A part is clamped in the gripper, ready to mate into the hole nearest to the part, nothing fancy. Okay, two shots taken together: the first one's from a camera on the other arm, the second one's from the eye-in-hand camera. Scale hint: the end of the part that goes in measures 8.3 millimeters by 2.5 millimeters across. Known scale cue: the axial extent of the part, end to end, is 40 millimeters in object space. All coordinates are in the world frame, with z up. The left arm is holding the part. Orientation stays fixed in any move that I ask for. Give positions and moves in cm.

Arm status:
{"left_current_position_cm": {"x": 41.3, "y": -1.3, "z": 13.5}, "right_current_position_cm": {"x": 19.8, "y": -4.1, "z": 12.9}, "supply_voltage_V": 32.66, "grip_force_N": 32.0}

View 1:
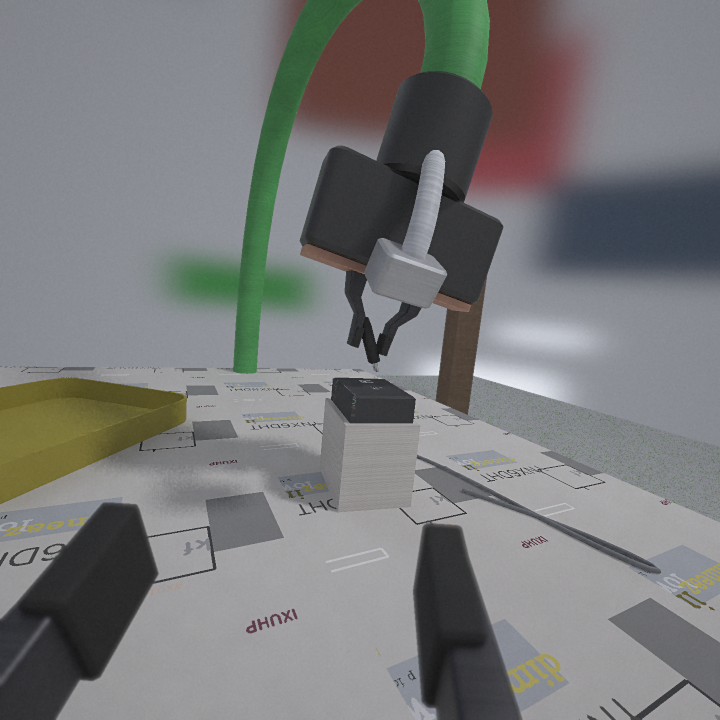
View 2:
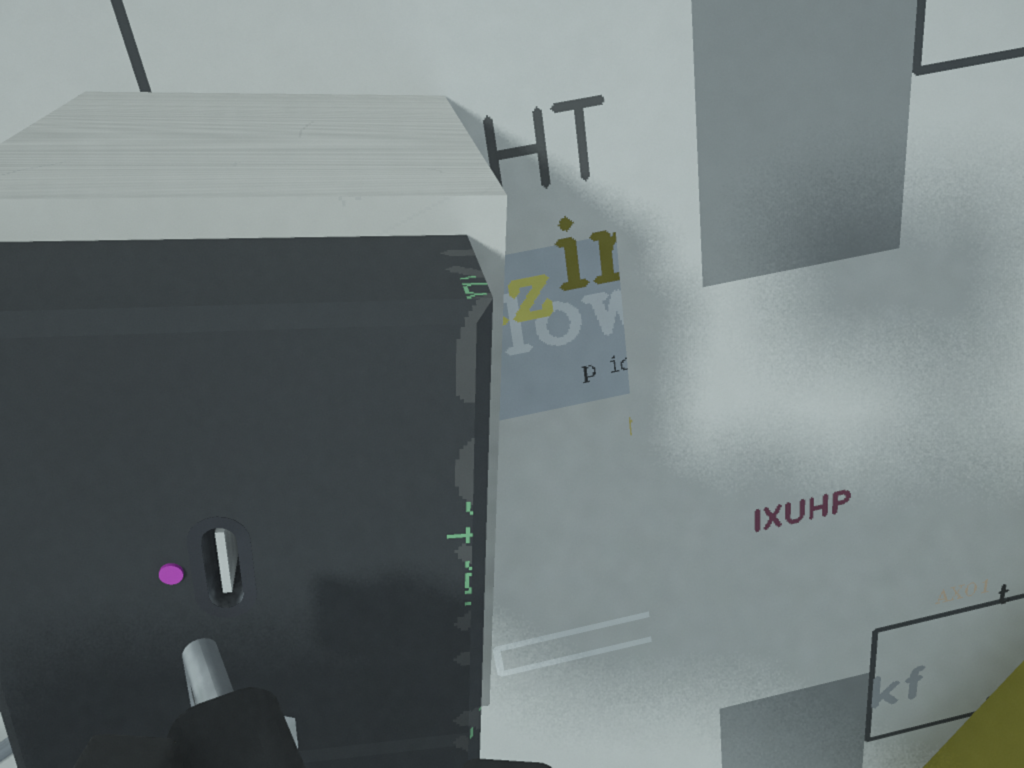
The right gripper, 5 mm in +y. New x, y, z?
{"x": 19.8, "y": -3.6, "z": 12.9}
